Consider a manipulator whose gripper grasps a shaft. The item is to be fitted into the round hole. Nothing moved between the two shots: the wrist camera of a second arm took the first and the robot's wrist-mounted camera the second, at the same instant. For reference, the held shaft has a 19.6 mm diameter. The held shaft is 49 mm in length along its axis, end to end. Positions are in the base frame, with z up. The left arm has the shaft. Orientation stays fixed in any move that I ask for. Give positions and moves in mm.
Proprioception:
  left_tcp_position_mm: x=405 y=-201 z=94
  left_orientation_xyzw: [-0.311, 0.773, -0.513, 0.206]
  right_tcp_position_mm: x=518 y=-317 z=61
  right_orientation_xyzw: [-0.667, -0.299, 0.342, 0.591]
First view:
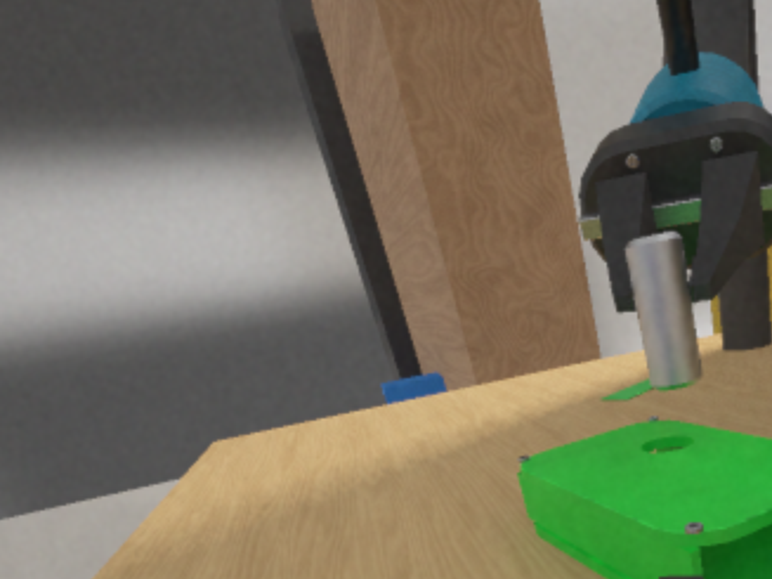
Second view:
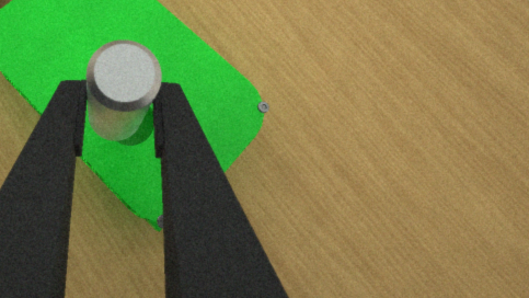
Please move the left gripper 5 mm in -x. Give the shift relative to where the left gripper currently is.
x=-5 y=0 z=0
